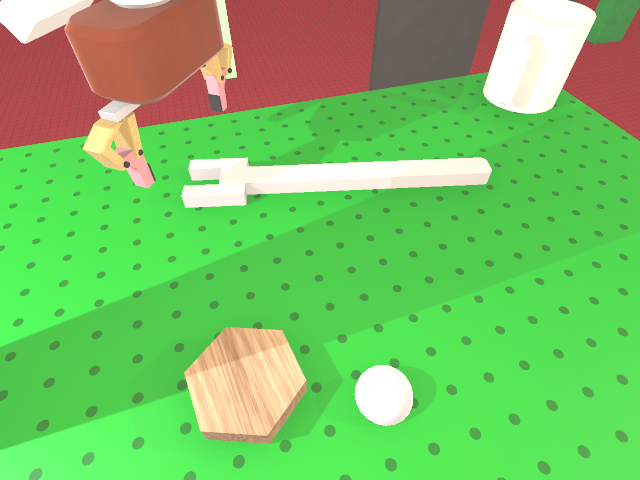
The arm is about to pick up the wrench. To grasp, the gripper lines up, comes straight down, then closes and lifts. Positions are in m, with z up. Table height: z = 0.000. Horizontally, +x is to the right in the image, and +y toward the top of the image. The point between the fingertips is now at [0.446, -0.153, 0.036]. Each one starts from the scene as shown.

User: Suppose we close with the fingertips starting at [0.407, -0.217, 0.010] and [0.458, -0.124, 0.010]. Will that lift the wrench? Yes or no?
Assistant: No

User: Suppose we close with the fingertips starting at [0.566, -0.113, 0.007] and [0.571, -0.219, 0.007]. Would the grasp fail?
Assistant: No

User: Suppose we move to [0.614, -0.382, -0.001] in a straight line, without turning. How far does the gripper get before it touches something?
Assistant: About 0.161 m
